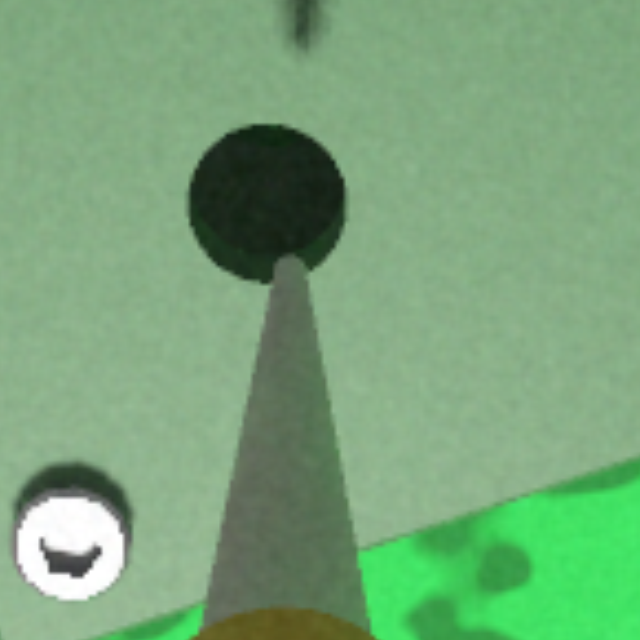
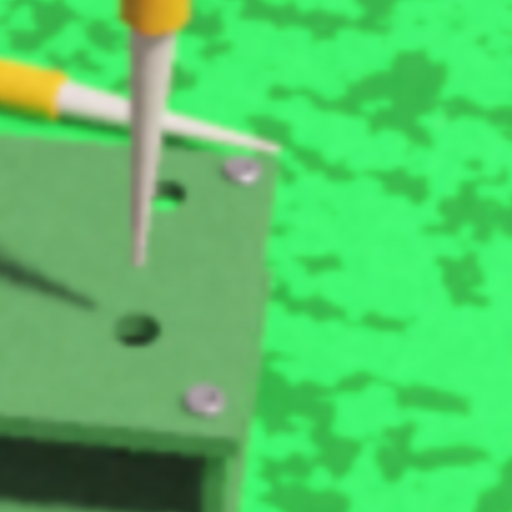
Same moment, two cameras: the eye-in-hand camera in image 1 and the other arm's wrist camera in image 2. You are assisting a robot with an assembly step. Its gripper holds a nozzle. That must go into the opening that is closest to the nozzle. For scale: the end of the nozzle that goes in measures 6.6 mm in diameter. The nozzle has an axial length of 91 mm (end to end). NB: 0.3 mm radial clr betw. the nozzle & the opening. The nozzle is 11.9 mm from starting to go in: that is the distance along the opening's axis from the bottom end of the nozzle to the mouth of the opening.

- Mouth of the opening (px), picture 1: [267, 204]
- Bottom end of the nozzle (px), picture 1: [290, 270]
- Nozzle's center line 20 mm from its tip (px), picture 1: [288, 449]
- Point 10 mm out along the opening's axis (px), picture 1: [264, 268]
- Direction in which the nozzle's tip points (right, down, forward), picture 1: [-0.01, -0.53, 0.85]
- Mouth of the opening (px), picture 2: [136, 330]
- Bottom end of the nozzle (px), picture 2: [137, 263]
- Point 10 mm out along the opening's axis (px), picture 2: [136, 279]
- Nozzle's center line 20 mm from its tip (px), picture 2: [143, 157]
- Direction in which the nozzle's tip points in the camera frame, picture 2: [-0.04, 0.70, 0.71]
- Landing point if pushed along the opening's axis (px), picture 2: [136, 324]
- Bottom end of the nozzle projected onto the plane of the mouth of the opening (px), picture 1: [291, 193]
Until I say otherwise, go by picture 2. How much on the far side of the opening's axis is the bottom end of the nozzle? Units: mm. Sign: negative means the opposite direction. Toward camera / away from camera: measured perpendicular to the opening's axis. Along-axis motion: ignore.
1
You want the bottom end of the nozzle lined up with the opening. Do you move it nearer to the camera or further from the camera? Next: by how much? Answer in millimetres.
1 mm nearer
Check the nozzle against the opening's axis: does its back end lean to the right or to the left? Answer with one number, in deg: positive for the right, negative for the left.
2
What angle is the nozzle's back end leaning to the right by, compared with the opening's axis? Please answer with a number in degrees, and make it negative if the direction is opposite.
2
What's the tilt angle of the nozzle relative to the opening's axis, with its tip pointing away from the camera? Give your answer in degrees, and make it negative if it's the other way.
1
